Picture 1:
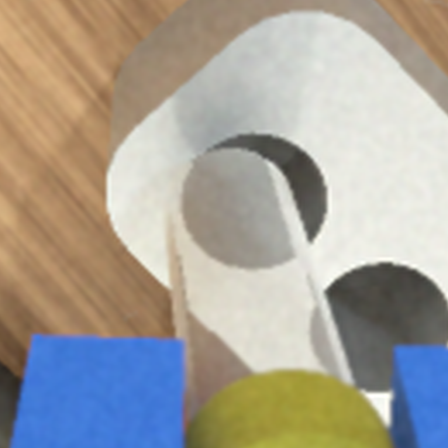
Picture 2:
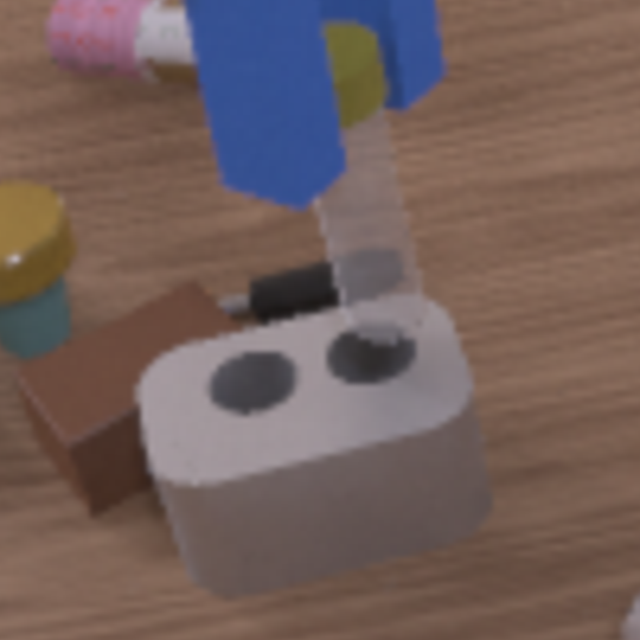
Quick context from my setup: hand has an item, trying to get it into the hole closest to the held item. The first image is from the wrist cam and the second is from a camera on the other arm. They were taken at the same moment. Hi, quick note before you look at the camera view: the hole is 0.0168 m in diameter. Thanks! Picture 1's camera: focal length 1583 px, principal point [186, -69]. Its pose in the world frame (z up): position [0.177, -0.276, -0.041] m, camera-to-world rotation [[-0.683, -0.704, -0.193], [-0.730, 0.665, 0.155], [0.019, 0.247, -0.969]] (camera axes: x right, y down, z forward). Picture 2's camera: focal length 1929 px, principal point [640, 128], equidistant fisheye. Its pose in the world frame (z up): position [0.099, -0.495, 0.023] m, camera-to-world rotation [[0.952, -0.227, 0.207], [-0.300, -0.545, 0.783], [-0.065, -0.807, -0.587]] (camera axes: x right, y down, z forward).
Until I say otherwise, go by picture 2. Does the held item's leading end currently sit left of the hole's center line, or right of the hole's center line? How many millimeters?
4.1 mm right

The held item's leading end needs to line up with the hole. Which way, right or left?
Left

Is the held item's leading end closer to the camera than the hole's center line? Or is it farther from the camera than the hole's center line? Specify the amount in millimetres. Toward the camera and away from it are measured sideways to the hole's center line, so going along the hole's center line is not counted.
1.1 mm farther

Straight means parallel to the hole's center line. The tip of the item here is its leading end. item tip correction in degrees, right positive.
-2

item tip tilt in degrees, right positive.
2

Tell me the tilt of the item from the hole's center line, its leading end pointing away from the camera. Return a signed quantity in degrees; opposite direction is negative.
2

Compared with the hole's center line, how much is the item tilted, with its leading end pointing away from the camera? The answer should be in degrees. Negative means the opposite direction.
2
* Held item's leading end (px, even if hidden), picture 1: [226, 206]
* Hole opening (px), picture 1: [254, 202]
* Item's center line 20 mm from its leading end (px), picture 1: [245, 292]
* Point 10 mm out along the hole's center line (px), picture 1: [260, 240]
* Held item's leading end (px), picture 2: [386, 317]
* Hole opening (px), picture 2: [370, 353]
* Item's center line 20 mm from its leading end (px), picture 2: [366, 233]
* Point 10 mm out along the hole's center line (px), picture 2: [361, 311]
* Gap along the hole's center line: 6.6 mm
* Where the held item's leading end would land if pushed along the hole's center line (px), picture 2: [392, 344]
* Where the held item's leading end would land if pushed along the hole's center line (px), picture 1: [224, 182]

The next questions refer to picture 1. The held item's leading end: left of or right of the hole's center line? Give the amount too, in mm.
3.1 mm left

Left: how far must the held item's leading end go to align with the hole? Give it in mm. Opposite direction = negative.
-3.1
